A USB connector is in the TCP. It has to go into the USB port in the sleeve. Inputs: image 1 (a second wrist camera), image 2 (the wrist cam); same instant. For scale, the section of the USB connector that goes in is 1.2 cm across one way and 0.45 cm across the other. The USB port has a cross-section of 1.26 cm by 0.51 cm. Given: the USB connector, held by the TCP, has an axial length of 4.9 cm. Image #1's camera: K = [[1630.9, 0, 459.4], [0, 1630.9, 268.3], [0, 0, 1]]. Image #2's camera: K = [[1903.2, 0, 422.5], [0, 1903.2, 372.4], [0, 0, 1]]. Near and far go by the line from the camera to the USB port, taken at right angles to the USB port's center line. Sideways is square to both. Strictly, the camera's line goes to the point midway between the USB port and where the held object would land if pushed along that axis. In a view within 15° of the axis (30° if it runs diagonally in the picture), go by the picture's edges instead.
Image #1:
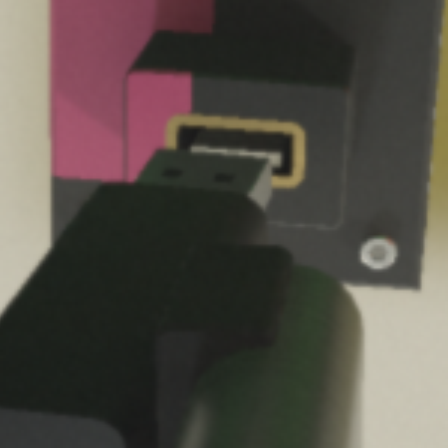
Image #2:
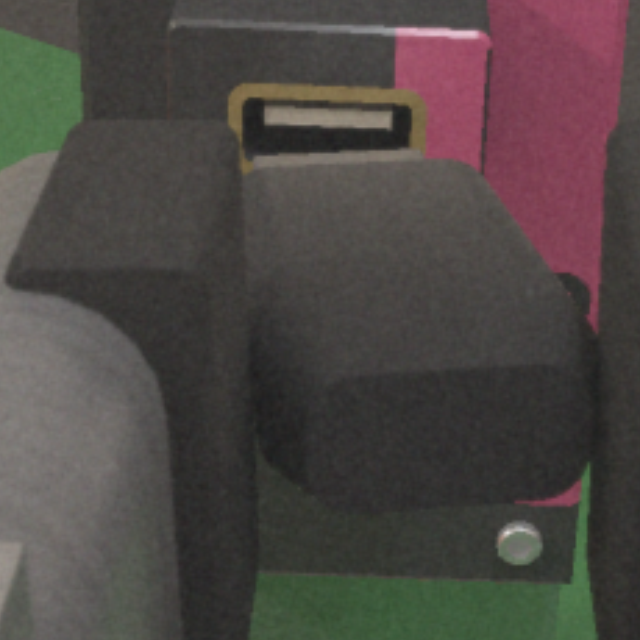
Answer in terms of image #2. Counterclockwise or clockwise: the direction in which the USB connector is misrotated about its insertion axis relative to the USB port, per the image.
counterclockwise

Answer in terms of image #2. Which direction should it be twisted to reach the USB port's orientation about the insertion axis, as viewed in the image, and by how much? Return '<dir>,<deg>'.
clockwise,3

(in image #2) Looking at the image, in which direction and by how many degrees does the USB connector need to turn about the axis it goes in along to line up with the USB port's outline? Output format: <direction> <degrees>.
clockwise 3

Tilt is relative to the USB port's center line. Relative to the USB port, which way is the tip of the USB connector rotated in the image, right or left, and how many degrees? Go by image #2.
Left, 8 degrees

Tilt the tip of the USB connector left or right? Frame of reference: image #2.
Right

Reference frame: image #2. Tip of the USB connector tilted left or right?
Left

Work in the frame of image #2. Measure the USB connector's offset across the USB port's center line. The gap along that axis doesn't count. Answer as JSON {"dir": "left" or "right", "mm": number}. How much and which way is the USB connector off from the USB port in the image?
{"dir": "right", "mm": 1.2}

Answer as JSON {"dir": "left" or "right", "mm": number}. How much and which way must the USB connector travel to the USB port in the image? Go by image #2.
{"dir": "left", "mm": 1.2}

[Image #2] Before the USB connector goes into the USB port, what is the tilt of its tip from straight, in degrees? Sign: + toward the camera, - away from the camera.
-9°

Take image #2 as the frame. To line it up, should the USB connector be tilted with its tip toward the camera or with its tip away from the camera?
Tilt it 9° with its tip toward the camera.
